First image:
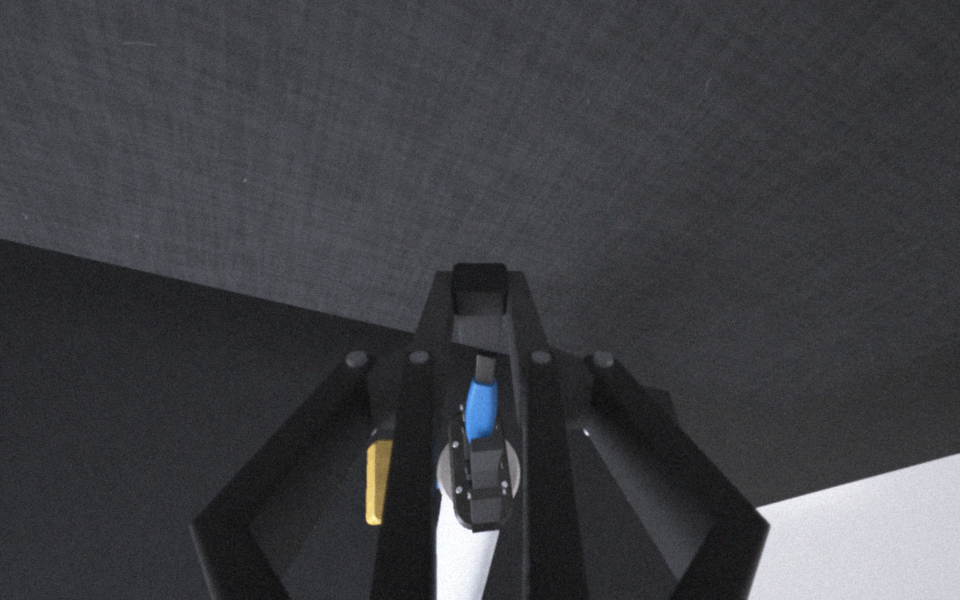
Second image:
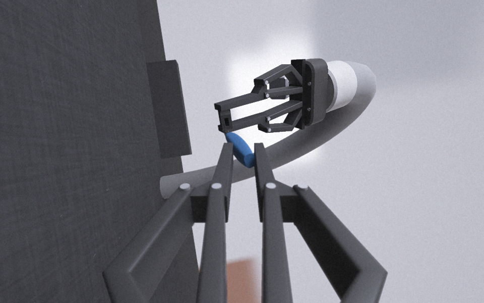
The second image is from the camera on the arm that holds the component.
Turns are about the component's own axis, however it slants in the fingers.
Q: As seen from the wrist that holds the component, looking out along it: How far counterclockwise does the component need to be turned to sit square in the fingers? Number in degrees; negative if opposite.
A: -19
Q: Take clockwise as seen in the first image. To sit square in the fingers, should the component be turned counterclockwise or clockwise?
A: counterclockwise
